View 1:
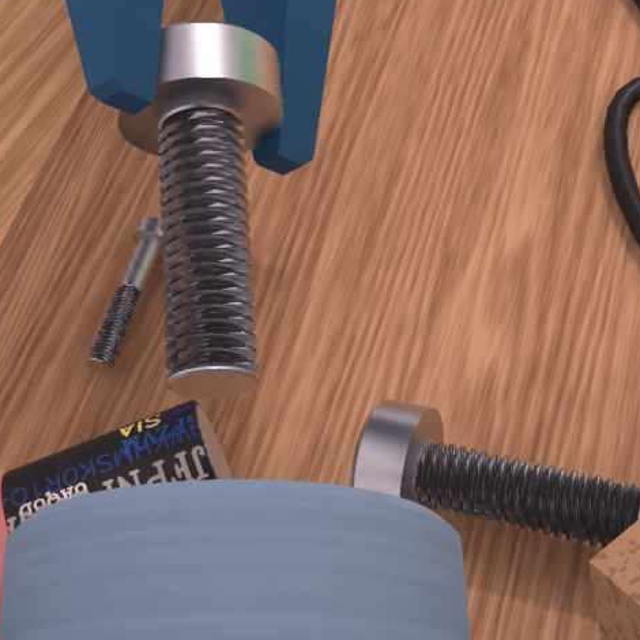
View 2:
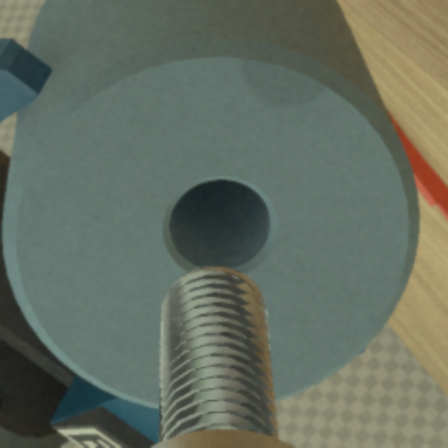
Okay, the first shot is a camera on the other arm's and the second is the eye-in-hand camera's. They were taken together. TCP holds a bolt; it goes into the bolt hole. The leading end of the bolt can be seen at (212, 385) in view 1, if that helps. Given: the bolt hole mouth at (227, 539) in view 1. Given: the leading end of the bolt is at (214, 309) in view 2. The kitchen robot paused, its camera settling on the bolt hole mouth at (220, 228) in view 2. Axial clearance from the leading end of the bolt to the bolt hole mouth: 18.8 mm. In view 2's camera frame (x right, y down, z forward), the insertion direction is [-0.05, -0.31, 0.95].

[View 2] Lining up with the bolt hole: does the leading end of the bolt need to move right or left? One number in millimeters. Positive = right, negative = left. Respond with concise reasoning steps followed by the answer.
Leading end at (214, 309), bolt hole at (220, 228)
Gap along the axis ≈ 18.8 mm
Pushed straight in, it lands at (203, 229)
Its miss has a component of 16.8 px left
Scale that way ≈ 8.04 px/mm
Offset = 16.8 / 8.04 = 2.1 mm
Answer: 2.1
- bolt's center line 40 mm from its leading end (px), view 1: (199, 108)
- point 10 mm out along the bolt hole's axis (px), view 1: (226, 457)
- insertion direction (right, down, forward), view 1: [0.00, 0.90, -0.44]
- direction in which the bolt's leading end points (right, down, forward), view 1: [0.03, 0.91, -0.41]
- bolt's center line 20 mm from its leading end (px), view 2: (217, 416)
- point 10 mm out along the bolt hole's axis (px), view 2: (226, 268)
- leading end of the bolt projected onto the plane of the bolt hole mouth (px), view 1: (214, 536)
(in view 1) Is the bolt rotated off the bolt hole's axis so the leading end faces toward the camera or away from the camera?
away
